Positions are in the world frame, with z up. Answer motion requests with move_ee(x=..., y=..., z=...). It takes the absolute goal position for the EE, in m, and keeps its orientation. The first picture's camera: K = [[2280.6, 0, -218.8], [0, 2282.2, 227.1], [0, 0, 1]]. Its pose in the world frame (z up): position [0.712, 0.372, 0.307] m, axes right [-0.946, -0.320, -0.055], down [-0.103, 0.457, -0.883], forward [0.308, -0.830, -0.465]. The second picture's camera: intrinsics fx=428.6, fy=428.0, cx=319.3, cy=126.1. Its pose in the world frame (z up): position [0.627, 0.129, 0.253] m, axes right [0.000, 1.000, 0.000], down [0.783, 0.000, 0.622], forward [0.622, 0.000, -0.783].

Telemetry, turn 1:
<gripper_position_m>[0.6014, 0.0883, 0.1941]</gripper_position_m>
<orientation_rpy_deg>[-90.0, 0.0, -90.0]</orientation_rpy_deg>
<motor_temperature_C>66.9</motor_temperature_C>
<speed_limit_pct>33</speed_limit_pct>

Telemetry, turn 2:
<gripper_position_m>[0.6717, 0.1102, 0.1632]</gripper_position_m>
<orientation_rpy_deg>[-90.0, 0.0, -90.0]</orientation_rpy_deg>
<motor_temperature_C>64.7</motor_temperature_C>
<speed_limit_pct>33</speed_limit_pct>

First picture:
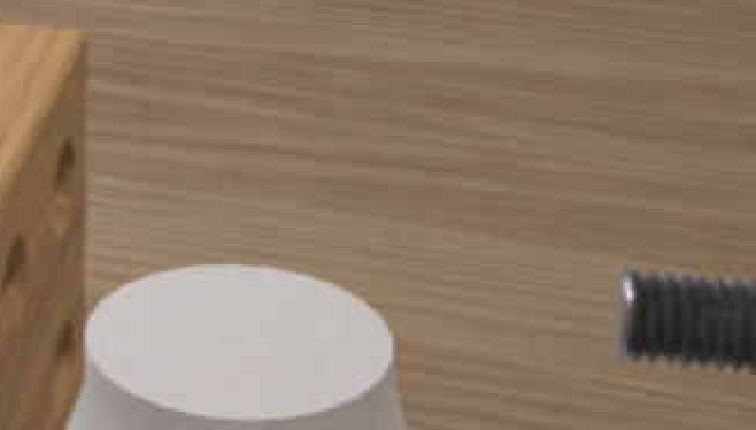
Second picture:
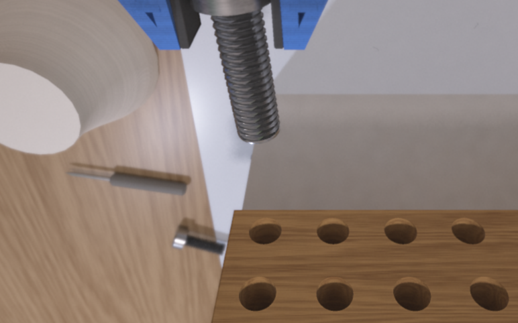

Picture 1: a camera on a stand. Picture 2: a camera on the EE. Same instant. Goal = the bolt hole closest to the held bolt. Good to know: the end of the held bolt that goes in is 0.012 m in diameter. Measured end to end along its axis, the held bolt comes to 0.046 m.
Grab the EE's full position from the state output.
[0.6717, 0.1102, 0.1632]

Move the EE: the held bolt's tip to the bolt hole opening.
move_ee(x=0.7420, y=0.1041, z=0.1700)

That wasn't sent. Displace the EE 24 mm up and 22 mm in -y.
move_ee(x=0.6717, y=0.0882, z=0.1872)
